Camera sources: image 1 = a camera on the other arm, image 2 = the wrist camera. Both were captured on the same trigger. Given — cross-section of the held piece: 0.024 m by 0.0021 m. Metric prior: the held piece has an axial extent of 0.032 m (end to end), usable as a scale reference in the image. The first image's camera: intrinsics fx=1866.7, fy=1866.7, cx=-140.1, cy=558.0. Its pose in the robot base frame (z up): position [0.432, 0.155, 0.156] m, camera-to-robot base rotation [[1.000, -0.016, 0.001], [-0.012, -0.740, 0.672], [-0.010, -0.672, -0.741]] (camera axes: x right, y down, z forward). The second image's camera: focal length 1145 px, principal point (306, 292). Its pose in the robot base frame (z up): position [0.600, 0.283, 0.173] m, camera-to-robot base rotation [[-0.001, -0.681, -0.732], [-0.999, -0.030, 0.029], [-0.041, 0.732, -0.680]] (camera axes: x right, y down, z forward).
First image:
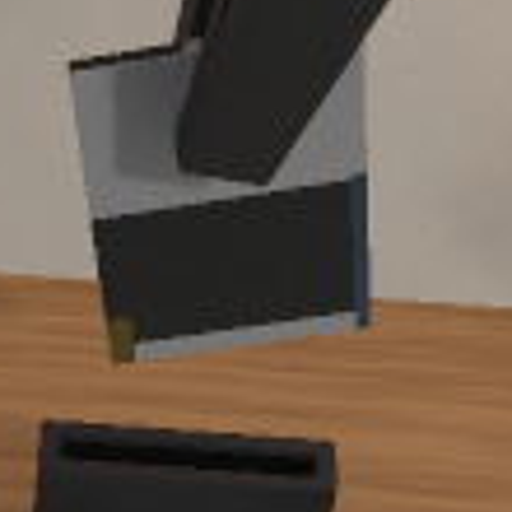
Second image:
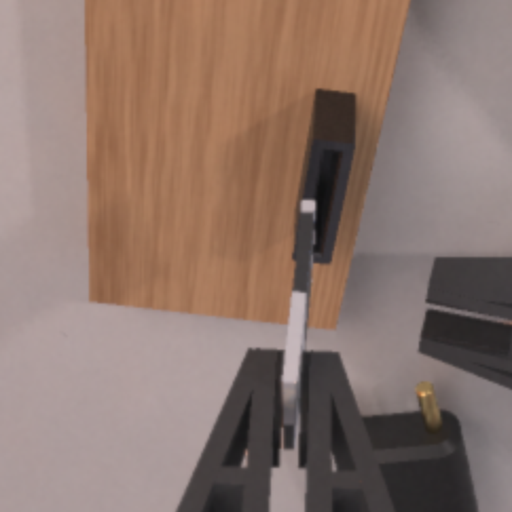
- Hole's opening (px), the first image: (186, 455)
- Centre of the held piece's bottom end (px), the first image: (238, 341)
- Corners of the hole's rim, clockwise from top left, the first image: (62, 436), (312, 455), (313, 474), (61, 455)
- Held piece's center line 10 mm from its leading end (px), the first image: (231, 256)
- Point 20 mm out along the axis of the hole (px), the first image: (213, 298)
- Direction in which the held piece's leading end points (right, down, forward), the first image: [0.21, 0.69, 0.69]
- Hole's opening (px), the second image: (322, 205)
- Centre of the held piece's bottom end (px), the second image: (307, 242)
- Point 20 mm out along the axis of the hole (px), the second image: (318, 288)
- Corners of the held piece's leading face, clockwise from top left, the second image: (302, 199), (315, 200), (312, 281), (299, 280)
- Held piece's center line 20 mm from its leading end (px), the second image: (296, 348)
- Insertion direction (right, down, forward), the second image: [0.04, -0.73, 0.68]
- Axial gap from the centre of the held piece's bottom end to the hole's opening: 13.0 mm
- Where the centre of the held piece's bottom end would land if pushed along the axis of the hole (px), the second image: (310, 189)
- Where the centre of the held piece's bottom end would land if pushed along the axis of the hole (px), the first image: (220, 440)
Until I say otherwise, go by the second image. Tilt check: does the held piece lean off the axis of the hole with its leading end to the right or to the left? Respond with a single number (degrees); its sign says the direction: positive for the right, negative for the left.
2
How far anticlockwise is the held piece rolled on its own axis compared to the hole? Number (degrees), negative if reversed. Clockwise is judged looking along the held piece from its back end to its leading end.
6
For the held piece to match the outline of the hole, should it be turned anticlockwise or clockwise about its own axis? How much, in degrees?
6 degrees clockwise
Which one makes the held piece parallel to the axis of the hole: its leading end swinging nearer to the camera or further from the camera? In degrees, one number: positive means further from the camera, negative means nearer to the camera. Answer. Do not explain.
11
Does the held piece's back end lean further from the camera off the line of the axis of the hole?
Yes
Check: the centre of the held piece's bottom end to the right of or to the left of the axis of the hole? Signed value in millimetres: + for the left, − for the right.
2.2
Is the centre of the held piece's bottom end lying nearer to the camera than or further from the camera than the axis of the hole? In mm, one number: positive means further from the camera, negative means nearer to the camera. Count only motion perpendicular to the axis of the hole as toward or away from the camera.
-3.5
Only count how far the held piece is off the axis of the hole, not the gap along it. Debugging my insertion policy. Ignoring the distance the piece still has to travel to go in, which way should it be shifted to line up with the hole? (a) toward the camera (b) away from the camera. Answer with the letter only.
b
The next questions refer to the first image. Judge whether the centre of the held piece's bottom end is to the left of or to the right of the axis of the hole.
Right
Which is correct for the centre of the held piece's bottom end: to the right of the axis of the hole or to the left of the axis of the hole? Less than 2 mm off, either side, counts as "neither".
Right
